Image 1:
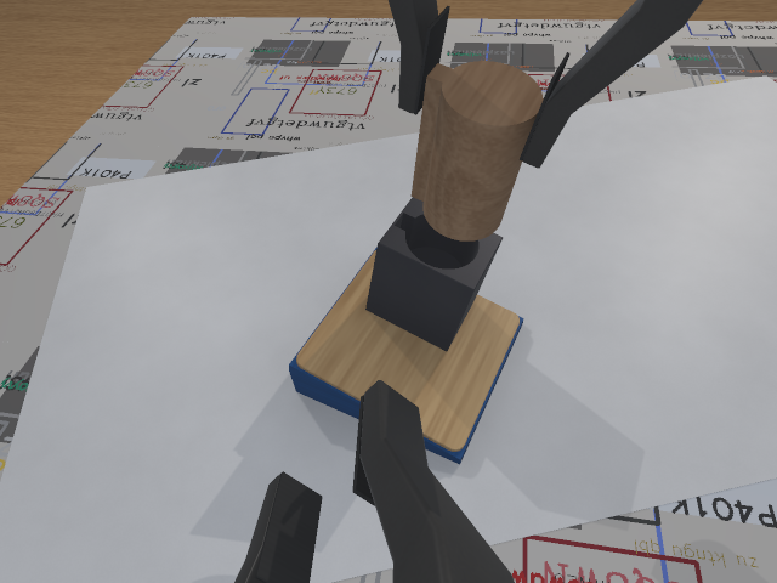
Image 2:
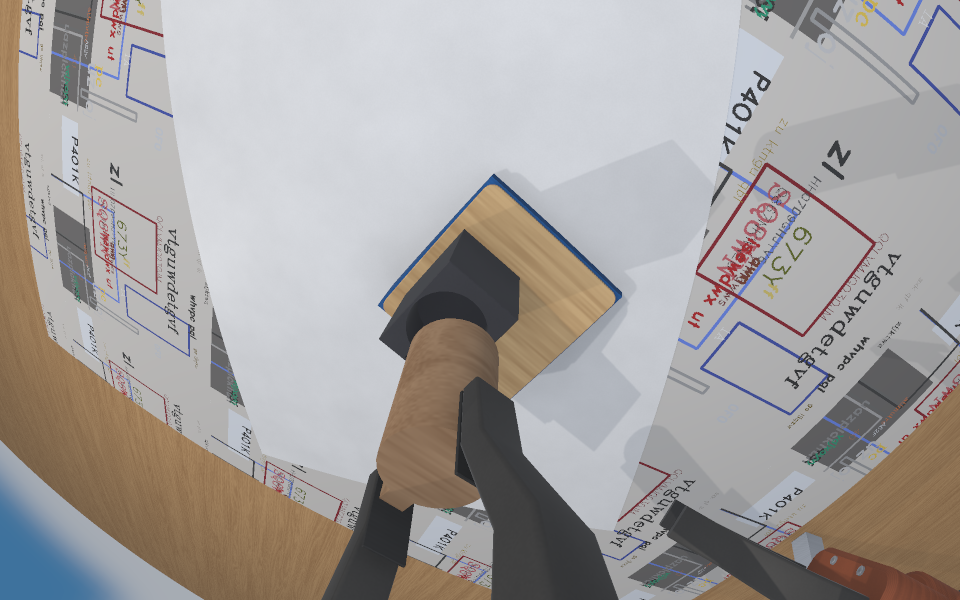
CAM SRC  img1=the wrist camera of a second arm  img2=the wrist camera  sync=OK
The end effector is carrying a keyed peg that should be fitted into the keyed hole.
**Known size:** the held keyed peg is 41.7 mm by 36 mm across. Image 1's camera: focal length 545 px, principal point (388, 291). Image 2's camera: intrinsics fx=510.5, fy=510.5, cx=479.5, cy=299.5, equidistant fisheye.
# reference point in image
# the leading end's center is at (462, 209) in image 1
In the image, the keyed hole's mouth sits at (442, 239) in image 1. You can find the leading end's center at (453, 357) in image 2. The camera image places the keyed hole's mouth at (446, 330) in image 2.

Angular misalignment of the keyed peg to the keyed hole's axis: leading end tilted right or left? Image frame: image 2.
left
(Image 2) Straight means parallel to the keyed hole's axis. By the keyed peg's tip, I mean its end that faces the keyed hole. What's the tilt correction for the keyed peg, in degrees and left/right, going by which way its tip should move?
3.3° right
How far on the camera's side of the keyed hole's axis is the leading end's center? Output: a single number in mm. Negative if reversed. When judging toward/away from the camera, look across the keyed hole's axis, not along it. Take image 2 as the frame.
3.1
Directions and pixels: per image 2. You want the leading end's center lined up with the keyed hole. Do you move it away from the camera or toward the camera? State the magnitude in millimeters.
away, 3.1 mm
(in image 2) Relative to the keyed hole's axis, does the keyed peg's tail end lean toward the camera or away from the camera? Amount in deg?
away, 4.5 degrees
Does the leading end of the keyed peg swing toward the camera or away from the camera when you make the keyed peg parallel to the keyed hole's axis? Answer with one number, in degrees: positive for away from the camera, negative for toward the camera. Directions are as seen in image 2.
4.5
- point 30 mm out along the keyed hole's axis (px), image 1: (456, 195)
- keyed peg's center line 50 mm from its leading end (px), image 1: (485, 119)
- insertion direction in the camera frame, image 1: [-0.14, 0.59, 0.80]
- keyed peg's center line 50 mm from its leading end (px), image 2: (439, 443)
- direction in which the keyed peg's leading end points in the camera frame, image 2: [0.05, -0.45, 0.89]
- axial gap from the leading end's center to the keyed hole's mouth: 28.1 mm
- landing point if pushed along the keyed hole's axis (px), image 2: (461, 328)
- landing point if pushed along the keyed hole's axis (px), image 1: (448, 250)
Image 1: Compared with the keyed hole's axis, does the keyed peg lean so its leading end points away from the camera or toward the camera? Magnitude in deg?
away, 4.4 degrees
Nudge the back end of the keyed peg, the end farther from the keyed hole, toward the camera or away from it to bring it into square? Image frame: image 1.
Away from it
